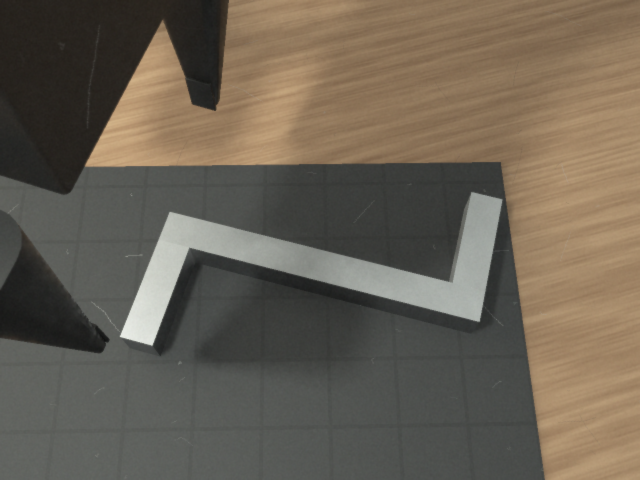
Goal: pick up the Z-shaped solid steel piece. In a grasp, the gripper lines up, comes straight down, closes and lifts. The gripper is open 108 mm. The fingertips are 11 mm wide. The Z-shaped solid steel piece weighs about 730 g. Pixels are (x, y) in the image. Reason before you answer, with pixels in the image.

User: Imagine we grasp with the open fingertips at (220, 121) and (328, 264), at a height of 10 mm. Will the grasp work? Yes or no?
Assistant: Way in: a finger hits the Z-shaped solid steel piece at (321, 262).
Answer: No
